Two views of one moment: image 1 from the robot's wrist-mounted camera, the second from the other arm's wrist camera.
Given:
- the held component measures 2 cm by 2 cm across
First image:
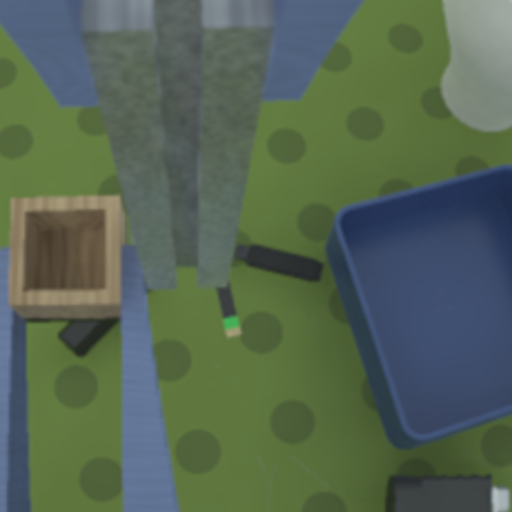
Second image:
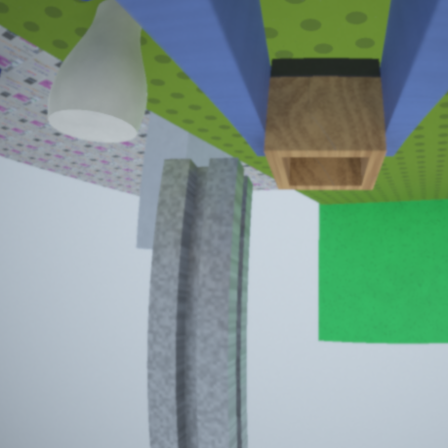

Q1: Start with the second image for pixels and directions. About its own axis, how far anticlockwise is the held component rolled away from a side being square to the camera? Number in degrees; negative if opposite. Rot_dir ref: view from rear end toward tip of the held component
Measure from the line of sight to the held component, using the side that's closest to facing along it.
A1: 19
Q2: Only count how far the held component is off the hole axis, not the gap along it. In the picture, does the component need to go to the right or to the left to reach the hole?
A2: It needs to go to the right.
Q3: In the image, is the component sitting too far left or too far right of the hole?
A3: Left
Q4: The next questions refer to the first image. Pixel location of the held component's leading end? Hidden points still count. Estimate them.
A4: (185, 250)
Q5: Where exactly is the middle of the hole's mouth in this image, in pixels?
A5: (64, 249)
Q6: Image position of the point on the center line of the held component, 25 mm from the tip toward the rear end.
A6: (185, 223)
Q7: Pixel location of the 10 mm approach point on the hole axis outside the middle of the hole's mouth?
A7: (58, 239)
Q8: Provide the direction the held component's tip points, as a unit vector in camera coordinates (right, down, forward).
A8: [0.02, 0.34, 0.94]
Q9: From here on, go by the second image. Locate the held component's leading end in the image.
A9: (211, 172)
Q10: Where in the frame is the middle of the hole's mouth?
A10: (325, 172)
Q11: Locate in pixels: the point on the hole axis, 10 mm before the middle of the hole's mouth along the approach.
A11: (325, 208)
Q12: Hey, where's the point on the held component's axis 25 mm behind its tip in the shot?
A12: (203, 263)
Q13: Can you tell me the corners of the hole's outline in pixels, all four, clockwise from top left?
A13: (281, 157), (369, 157), (361, 185), (289, 185)
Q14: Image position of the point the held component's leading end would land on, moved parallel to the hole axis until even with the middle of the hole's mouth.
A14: (211, 172)
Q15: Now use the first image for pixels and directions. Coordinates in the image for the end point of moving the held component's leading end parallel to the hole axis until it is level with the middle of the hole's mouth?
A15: (185, 250)
